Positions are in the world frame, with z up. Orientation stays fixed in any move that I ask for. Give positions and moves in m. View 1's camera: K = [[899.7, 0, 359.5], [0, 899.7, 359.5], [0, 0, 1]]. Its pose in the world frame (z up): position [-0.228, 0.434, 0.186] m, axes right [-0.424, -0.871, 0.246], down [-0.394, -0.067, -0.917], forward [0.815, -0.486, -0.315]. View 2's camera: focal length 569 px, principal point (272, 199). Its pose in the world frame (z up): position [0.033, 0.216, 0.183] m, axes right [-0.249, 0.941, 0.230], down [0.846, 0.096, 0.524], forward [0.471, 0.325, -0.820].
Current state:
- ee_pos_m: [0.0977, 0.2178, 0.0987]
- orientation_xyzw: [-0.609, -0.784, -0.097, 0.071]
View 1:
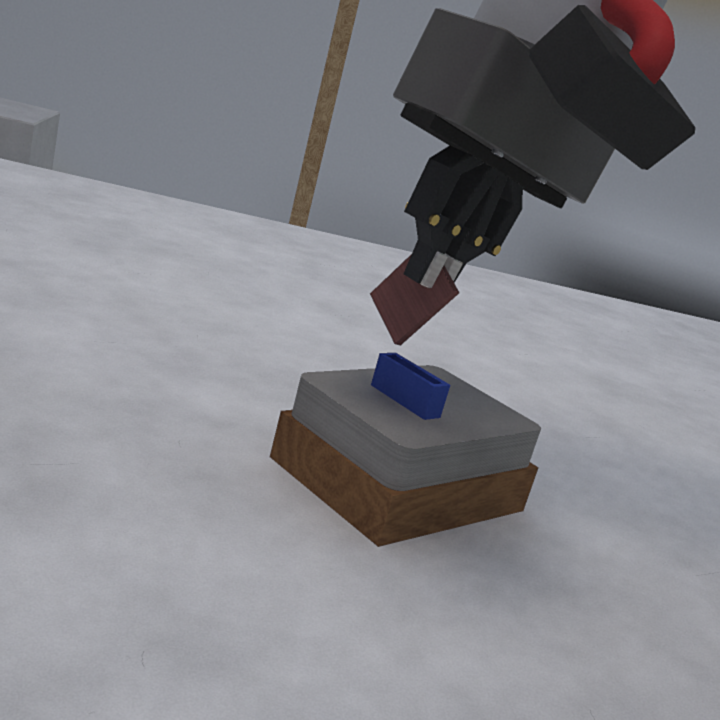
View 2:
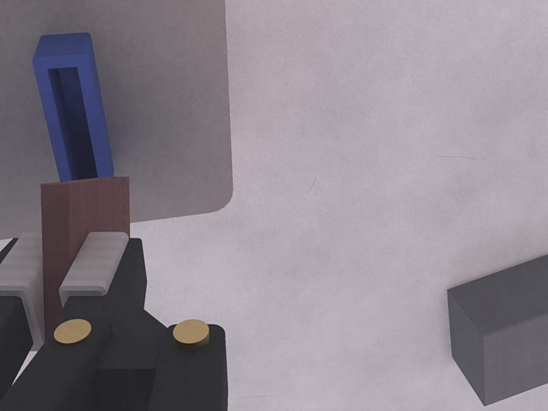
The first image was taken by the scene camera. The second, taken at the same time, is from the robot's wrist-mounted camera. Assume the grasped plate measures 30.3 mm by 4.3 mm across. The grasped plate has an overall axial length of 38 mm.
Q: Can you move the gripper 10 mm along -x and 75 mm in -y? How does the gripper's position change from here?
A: [-0.0100, -0.0750, 0.0000]
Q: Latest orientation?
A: [-0.609, -0.784, -0.097, 0.071]
